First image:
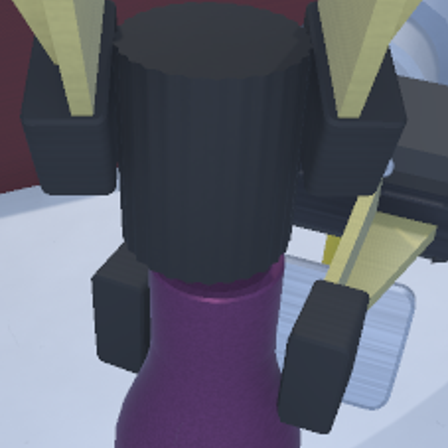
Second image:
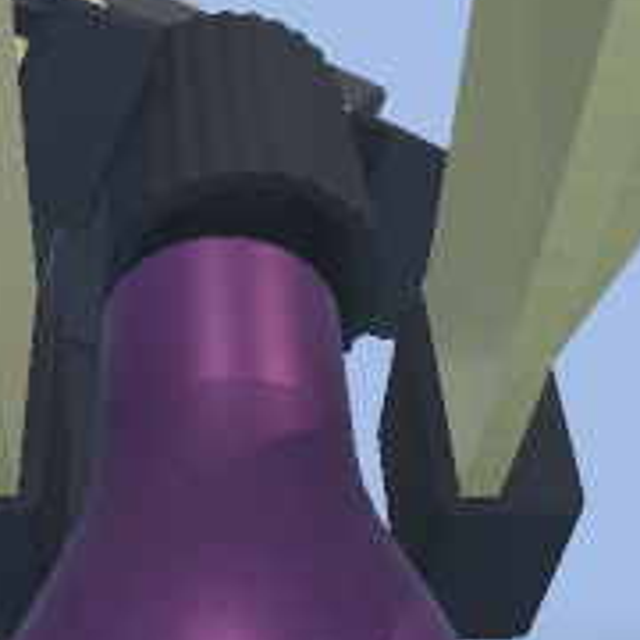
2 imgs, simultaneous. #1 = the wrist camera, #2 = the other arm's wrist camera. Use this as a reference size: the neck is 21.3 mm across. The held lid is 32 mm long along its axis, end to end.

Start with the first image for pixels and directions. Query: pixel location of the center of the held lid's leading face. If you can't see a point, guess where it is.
(206, 226)
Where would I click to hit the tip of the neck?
(217, 255)
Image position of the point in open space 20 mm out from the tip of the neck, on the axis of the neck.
(221, 141)
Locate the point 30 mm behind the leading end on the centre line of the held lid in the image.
(212, 45)
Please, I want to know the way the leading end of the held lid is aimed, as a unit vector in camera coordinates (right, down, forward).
[0.01, 0.82, 0.57]
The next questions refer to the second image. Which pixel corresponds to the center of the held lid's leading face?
(245, 288)
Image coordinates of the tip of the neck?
(220, 326)
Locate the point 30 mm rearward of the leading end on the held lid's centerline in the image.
(226, 121)
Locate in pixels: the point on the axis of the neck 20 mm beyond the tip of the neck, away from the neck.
(215, 194)
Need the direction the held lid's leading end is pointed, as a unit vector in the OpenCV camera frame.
[0.02, 0.79, -0.61]
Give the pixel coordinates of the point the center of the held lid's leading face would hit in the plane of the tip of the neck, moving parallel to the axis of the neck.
(247, 316)
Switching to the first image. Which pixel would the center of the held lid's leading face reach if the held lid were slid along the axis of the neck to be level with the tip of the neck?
(206, 247)
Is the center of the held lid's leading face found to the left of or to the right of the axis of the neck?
Left
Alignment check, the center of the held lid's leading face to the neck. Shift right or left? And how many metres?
Right, 0.0018 m
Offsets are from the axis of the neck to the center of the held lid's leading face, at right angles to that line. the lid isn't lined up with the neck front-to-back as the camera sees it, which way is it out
back, away from the camera
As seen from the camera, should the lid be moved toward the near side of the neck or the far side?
near
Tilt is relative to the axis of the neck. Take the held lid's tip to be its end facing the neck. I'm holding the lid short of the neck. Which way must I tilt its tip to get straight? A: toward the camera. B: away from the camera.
A
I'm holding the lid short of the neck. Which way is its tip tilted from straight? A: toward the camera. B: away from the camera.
B
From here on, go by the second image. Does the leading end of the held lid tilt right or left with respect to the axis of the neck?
Right
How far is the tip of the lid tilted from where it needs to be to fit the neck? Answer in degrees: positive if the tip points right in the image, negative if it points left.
+2°
